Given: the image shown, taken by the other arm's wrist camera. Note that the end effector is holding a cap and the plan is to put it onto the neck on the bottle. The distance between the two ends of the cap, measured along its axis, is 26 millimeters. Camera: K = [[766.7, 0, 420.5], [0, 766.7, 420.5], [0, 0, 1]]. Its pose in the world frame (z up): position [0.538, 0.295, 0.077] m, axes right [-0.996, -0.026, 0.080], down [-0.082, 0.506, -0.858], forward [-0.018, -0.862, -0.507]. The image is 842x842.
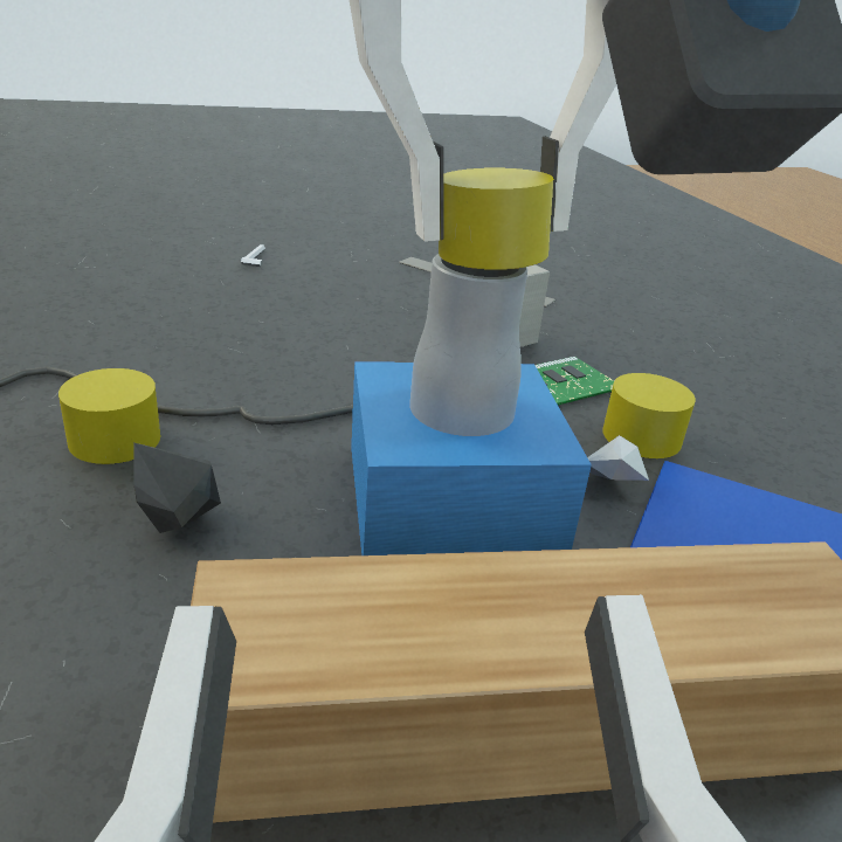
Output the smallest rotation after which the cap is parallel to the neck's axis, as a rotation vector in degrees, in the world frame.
[-3, -5, 0]
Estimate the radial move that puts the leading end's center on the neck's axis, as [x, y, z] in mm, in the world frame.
[4.3, 1.1, 0.0]
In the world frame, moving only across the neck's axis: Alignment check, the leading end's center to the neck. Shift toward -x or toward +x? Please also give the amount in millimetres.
4.3 mm +x
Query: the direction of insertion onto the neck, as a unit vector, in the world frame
[0.00, 0.00, -1.00]
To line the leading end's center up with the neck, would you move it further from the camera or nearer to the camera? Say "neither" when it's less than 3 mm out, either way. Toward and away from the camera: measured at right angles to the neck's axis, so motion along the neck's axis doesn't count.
neither
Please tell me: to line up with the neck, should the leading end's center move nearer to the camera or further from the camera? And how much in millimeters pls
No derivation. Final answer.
1.4 mm nearer
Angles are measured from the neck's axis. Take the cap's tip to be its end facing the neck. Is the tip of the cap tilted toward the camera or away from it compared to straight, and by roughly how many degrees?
Toward the camera, 2°
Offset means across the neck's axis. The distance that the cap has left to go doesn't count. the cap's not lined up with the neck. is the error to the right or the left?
to the right
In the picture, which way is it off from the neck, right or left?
right
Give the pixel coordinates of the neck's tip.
(480, 263)
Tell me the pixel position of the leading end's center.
(493, 254)
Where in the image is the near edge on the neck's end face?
(477, 278)
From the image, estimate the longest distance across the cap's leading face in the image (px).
109
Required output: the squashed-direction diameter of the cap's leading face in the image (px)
30
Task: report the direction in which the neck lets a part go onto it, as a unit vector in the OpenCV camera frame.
[-0.08, 0.86, 0.51]
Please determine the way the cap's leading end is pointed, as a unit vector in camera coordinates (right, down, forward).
[0.01, 0.89, 0.46]
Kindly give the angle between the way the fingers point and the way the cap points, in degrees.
0
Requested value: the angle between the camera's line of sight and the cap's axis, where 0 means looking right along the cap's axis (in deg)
75
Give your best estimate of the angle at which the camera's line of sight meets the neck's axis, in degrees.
72
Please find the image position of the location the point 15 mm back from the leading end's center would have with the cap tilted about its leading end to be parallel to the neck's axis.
(498, 212)
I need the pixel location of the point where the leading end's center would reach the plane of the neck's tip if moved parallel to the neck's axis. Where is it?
(491, 263)
